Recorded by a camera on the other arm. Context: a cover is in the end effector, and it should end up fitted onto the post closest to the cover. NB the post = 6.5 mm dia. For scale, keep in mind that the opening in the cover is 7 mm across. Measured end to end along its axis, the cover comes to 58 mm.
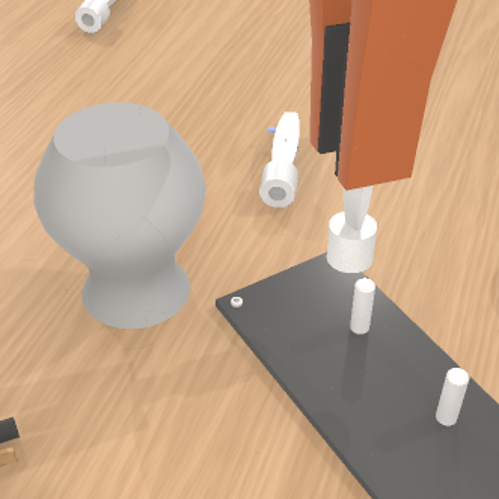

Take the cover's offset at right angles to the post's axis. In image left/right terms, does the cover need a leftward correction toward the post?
No
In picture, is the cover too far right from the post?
No
